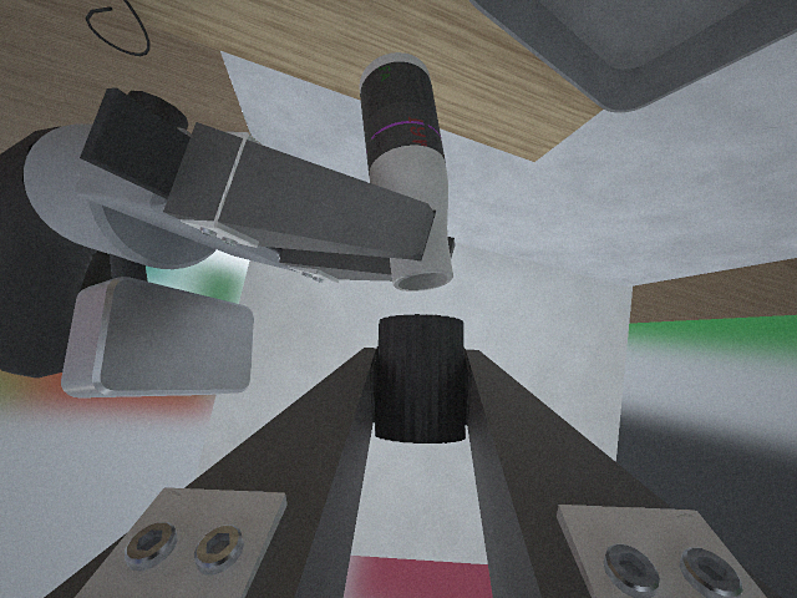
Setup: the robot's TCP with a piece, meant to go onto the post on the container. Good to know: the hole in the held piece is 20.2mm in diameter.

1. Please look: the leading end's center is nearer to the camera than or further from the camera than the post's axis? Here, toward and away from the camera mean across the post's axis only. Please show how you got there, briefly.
Leading end at (421, 322), post at (423, 282)
Gap along the axis ≈ 13.7 mm
Pushed straight on, it lands at (414, 277)
Its miss has a component of 5.4 px nearer to the camera
Scale that way ≈ 1.04 px/mm
Offset = 5.4 / 1.04 = 5.2 mm
So: nearer
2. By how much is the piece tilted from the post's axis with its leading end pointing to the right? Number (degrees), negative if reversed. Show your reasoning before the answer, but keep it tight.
Leading end at (421, 322)
30 mm back along its center line: (419, 431)
If it were straight, that would be at (436, 431)
The difference has a component of 16.4 px to the left
At about 3.72 px/mm, that's 16.4 / 3.72 = 4.4 mm
Its tail end leans asin(4.4 / 30) = 8° that way, so its leading end points to the right
So: 8
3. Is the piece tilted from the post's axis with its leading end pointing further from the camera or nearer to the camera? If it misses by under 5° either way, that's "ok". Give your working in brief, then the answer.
If it were straight, the piece would be seen about 78° from end-on
It's seen about 80° from end-on
Its tail end leans 80 - 78 = 2° further from the camera, so its leading end points nearer to the camera
So: ok
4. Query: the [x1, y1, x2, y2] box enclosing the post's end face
[392, 270, 453, 291]
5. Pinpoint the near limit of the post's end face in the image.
(422, 271)
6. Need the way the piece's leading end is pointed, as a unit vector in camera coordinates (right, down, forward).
[0.02, -0.98, 0.22]
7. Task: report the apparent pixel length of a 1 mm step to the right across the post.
3.2
